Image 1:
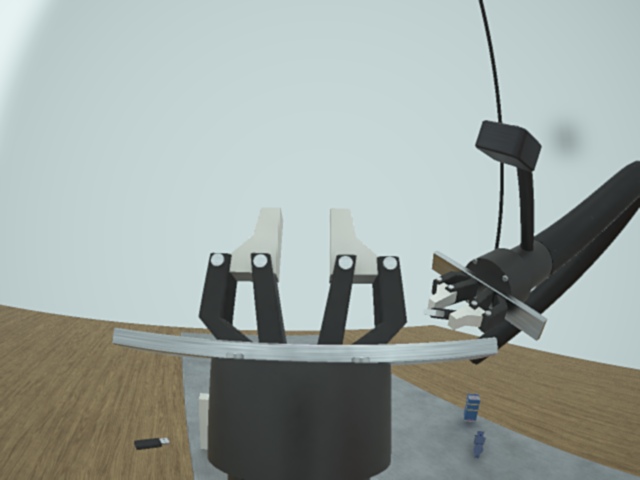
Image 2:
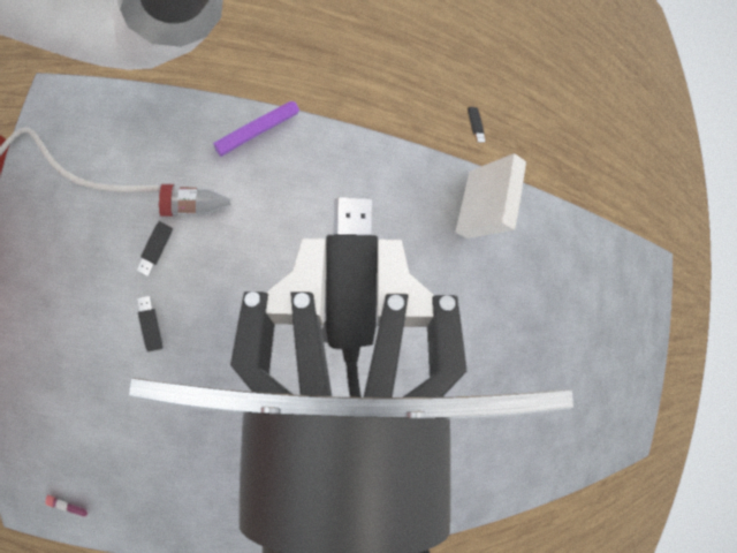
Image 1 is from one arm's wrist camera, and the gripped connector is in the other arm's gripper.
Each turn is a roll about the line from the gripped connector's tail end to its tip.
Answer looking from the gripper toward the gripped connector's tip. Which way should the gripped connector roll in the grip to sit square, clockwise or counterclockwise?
counterclockwise
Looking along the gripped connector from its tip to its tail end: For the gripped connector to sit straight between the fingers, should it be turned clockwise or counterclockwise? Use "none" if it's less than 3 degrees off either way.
clockwise
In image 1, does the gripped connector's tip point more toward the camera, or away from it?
toward
